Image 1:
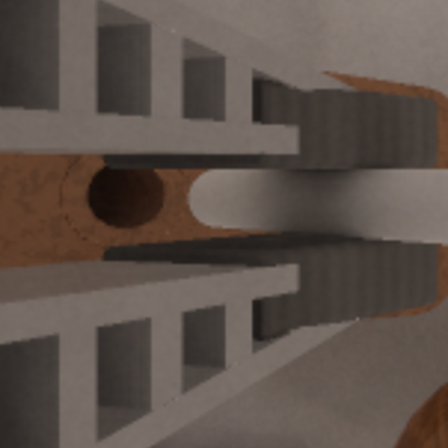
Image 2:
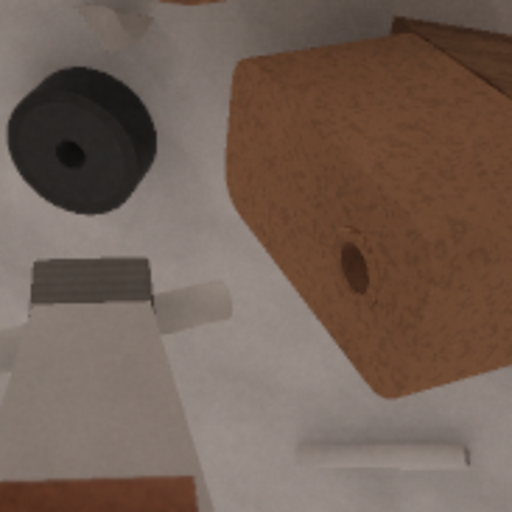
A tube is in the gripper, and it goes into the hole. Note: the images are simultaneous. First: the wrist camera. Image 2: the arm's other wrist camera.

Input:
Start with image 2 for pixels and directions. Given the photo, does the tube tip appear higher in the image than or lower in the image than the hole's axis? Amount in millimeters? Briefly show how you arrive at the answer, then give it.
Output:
Tip at (224,299), hole at (352,268)
Gap along the axis ≈ 26.5 mm
Pushed straight in, it lands at (352,268)
Its miss has a component of 0.0 px up in the image
Scale that way ≈ 5.4 px/mm
Offset = 0.0 / 5.4 = 0.0 mm
So: 0.0 mm
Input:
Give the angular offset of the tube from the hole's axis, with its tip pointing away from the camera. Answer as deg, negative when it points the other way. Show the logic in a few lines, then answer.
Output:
If it were straight, the tube would be seen about 69° from end-on
It's seen about 69° from end-on
Its back end leans 69 - 69 = 0°
So: 0
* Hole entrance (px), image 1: (129,194)
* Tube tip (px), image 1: (220,198)
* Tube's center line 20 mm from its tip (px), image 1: (306,201)
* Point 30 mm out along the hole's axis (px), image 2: (206,303)
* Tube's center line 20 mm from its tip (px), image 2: (119,324)
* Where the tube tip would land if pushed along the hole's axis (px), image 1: (129,194)
